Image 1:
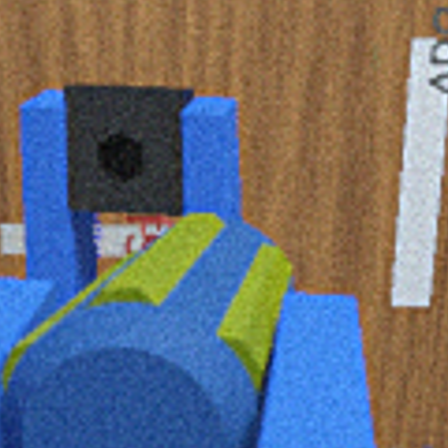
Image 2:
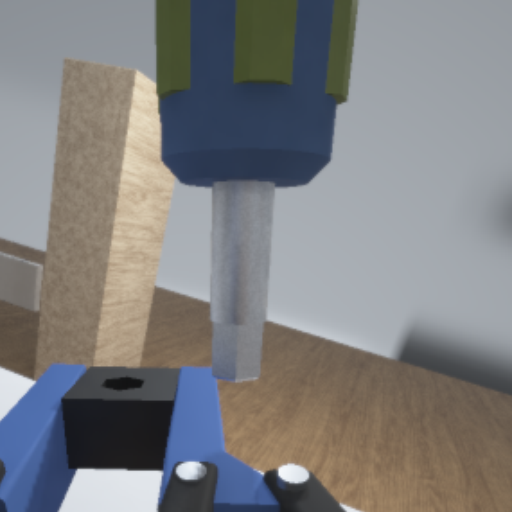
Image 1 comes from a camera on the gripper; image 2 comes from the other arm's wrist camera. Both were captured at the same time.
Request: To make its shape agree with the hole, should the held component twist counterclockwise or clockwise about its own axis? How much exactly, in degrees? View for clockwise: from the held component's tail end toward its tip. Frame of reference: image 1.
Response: Counterclockwise, 2°
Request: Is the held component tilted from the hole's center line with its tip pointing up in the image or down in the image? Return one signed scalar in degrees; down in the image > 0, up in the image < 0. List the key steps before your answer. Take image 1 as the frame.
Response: Tip at [237, 258]
50 mm back along its center line: [199, 321]
If it were straight, that would be at [199, 321]
The difference has a component of 0.0 px down in the image
At about 6.81 px/mm, that's 0.0 / 6.81 = 0.0 mm
Its tail end leans asin(0.0 / 50) = 0° that way
Answer: 0
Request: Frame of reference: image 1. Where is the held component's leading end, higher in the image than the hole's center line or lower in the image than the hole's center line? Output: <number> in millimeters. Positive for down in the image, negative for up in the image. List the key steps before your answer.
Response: Tip at [237, 258], hole at [120, 158]
Gap along the axis ≈ 7.6 mm
Pushed straight in, it lands at [241, 252]
Its miss has a component of 93.4 px down in the image
Scale that way ≈ 5.16 px/mm
Offset = 93.4 / 5.16 = 18.1 mm
Answer: 18.1
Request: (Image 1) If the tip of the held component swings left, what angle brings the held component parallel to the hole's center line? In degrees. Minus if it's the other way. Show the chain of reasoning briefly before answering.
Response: Tip at [237, 258]
50 mm back along its center line: [199, 321]
If it were straight, that would be at [199, 321]
The difference has a component of 0.0 px right
At about 6.94 px/mm, that's 0.0 / 6.94 = 0.0 mm
Its tail end leans asin(0.0 / 50) = 0° that way
Answer: 0
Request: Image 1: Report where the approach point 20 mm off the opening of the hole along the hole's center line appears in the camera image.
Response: [95, 167]
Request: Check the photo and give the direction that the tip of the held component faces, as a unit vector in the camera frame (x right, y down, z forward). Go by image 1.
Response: [0.05, -0.33, 0.94]
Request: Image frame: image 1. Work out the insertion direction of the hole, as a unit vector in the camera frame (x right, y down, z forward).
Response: [0.05, -0.33, 0.94]
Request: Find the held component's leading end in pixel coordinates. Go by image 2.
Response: [235, 375]
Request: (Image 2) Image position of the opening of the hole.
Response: [123, 383]
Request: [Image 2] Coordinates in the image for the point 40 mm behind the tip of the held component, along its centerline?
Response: [246, 116]
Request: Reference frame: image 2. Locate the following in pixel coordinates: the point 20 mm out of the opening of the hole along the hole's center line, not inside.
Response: [118, 290]
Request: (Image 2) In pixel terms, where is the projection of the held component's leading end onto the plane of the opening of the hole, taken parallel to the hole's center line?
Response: [233, 414]
